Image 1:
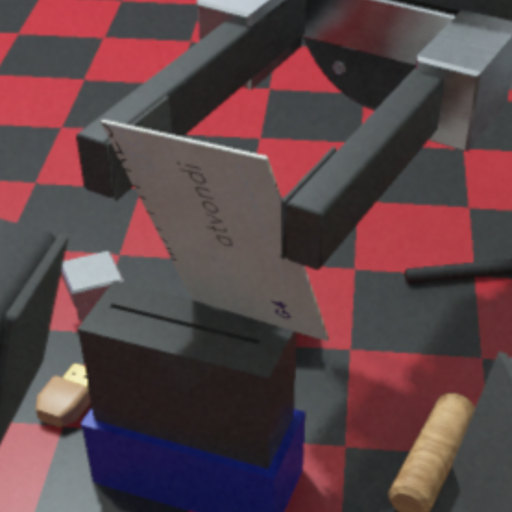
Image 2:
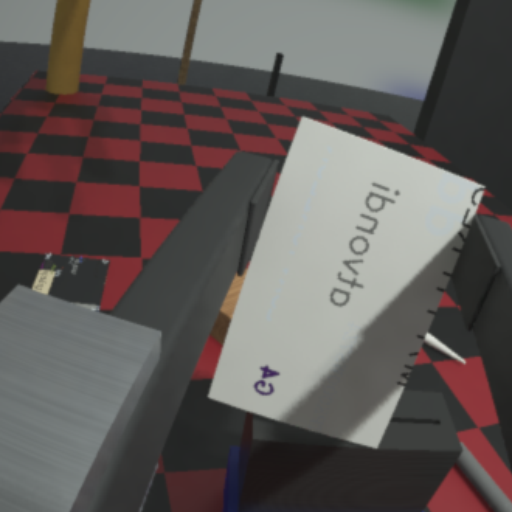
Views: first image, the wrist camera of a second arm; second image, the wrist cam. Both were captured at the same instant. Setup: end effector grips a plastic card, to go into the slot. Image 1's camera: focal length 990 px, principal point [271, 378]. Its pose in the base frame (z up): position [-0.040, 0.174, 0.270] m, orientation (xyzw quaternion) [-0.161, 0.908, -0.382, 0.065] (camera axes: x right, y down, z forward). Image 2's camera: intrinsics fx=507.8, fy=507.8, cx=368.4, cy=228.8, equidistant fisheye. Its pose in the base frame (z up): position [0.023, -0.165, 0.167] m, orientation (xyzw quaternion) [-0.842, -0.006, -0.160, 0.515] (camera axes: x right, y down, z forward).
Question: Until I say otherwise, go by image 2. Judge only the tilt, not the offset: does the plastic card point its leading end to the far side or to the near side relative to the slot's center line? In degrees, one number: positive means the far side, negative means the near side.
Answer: -19
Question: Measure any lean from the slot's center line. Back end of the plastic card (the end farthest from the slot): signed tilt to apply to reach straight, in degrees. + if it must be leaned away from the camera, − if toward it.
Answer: -19°
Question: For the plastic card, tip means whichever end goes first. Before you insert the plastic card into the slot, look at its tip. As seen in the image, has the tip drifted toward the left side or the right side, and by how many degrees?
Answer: The left side, 2 degrees
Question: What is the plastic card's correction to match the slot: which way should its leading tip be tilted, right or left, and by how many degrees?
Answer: Right, 2 degrees
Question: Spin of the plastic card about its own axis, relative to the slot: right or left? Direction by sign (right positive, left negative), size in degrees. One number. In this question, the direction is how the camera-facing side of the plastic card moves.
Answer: -9
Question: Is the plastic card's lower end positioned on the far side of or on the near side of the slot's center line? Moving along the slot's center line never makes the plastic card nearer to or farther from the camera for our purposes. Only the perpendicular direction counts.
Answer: Near side
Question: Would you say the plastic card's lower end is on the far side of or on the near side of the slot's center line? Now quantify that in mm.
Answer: 16.0 mm to the near side
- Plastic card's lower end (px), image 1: [258, 319]
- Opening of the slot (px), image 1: [183, 323]
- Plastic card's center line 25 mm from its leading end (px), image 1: [239, 274]
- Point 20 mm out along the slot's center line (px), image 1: [179, 277]
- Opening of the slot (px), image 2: [364, 417]
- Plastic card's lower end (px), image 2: [293, 425]
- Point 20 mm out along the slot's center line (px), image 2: [381, 375]
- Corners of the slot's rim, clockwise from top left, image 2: [281, 407], [438, 419], [440, 424], [281, 412]
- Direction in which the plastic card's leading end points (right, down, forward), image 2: [-0.35, 0.93, 0.10]
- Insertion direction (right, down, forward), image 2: [-0.28, 0.87, 0.42]
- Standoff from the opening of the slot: 2.7 mm
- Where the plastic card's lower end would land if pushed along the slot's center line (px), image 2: [291, 430]
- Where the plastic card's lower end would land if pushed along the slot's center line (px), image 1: [258, 325]
